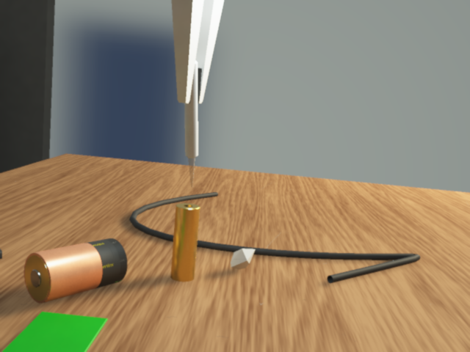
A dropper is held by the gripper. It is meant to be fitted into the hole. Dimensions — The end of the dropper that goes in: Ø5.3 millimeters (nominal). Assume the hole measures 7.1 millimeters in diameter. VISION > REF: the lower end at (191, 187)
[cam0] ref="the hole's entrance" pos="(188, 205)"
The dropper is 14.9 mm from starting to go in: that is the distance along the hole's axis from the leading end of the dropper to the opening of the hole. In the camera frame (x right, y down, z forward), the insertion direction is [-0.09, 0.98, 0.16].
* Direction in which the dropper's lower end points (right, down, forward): [-0.03, 0.89, 0.45]
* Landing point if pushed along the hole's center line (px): (190, 206)
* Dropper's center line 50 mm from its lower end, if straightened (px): (197, 121)
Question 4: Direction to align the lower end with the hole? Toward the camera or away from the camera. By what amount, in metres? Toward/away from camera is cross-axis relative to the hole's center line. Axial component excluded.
Unclear from this view: probably between 0.0120 m toward and 0.0030 m away. A closer look or another angle would help.
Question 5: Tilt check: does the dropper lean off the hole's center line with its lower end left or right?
Right
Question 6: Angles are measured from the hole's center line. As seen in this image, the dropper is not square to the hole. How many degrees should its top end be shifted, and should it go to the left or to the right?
5 degrees, to the right
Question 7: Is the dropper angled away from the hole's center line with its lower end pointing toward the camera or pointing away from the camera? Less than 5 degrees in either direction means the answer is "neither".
Away
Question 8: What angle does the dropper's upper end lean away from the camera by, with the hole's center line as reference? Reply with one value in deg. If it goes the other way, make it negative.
-18
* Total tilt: 18 degrees
